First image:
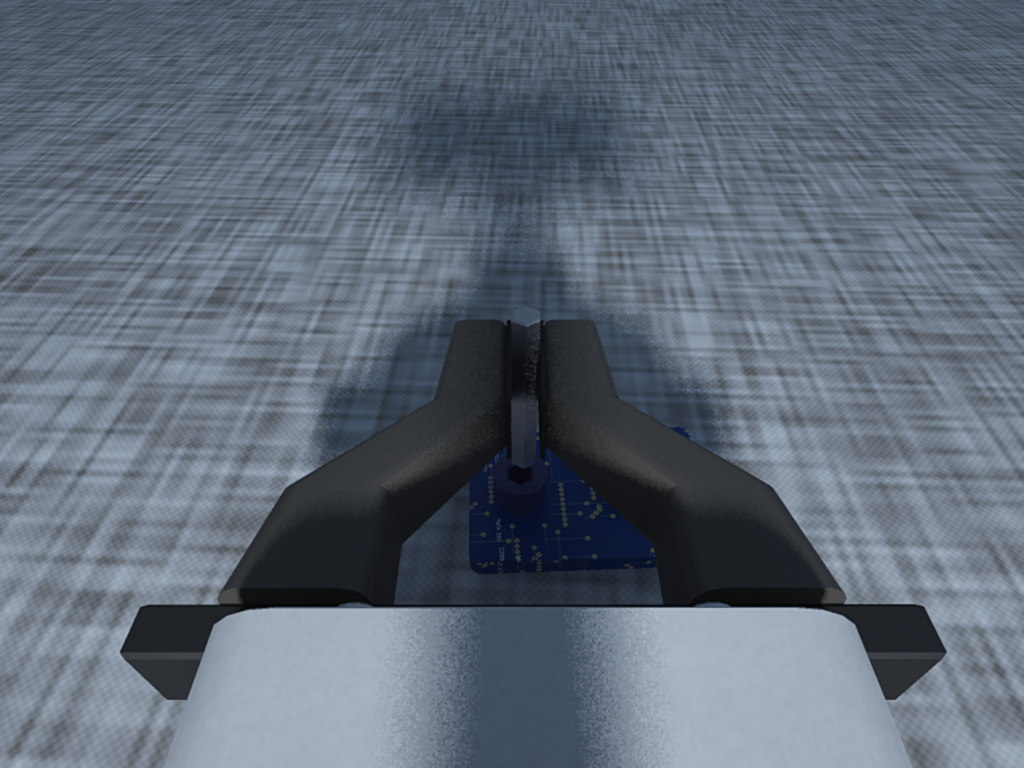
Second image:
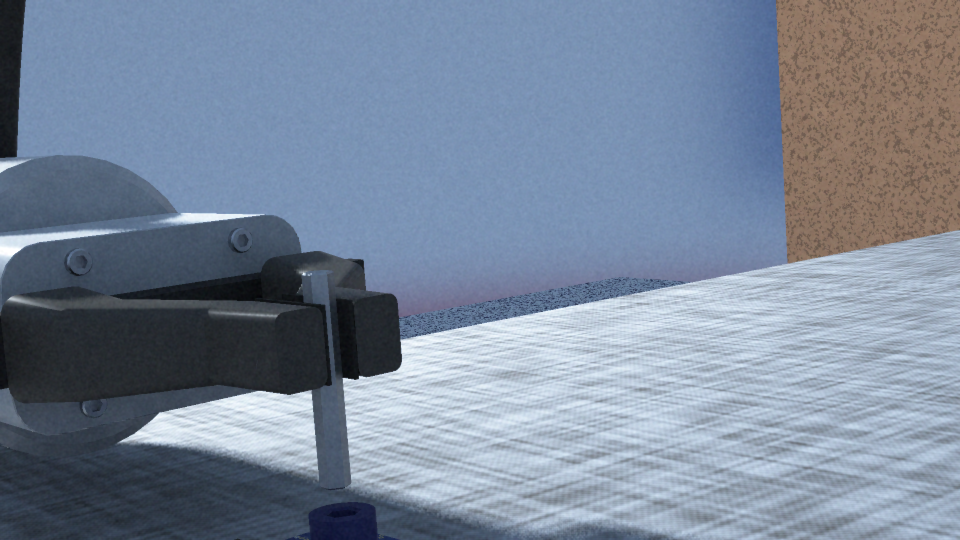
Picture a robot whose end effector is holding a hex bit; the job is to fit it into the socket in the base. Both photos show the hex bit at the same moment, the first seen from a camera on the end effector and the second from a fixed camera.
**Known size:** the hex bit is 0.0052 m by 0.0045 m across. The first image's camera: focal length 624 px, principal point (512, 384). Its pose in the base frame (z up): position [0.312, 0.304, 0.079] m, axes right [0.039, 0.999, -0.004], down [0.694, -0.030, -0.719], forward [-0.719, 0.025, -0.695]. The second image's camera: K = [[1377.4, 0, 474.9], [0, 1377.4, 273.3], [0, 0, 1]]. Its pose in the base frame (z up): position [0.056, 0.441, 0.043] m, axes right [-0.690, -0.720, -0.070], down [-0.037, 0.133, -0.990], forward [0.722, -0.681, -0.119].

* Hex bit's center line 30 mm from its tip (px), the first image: (525, 342)
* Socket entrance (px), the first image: (520, 472)
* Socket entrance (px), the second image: (342, 511)
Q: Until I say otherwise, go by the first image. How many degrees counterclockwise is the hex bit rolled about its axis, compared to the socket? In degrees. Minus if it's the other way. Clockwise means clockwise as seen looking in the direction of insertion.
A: -2
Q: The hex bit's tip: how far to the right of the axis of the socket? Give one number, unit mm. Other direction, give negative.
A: +0.7
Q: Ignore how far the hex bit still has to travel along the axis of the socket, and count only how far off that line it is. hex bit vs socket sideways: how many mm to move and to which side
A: 0.7 mm, left
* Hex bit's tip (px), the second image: (335, 486)
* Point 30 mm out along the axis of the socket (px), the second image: (326, 332)
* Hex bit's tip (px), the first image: (523, 459)
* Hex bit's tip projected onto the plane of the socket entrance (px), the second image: (337, 512)
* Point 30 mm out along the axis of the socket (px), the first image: (521, 361)
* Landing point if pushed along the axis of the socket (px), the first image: (523, 473)
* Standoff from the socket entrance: 4.4 mm
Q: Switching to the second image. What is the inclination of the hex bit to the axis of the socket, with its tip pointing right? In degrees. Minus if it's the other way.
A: 0
